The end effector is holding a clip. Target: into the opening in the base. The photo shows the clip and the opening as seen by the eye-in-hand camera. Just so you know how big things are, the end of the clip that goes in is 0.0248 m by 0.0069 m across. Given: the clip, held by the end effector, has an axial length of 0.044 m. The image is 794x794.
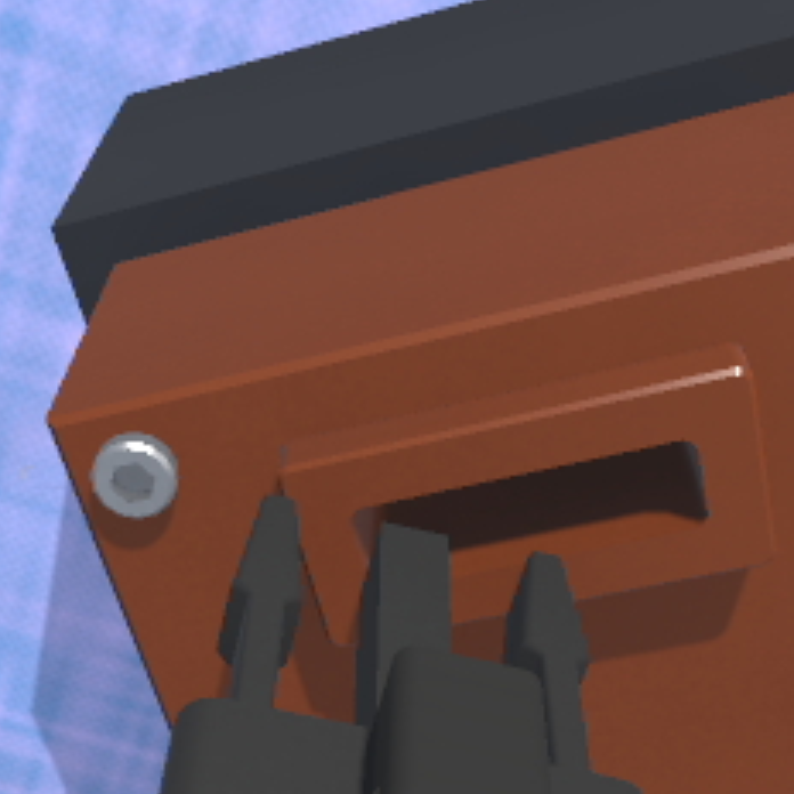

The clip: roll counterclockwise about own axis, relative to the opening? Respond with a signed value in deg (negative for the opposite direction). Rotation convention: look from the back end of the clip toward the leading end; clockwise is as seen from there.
-28

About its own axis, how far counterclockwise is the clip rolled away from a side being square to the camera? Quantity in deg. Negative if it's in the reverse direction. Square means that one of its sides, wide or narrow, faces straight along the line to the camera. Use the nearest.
-14

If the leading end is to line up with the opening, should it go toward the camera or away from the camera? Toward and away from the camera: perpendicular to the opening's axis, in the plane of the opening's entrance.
Toward

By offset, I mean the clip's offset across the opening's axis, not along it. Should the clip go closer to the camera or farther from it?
Closer

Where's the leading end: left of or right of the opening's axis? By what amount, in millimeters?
Left, 9.2 mm

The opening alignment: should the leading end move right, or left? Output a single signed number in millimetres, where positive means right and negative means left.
9.2

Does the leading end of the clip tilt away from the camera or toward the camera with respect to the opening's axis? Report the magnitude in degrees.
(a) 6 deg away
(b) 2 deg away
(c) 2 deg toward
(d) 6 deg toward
c

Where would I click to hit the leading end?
[402, 563]

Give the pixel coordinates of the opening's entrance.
[527, 518]

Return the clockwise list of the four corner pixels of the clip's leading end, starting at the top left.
[263, 492], [563, 556], [535, 631], [245, 570]

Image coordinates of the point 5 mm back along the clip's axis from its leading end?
[402, 602]

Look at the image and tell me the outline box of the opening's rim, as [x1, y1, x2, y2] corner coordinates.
[346, 437, 710, 594]

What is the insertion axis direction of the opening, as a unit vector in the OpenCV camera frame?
[0.06, -0.56, 0.82]

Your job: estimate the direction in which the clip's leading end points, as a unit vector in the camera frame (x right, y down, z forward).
[0.05, -0.59, 0.80]

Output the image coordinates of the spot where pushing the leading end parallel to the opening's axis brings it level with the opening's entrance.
[403, 556]
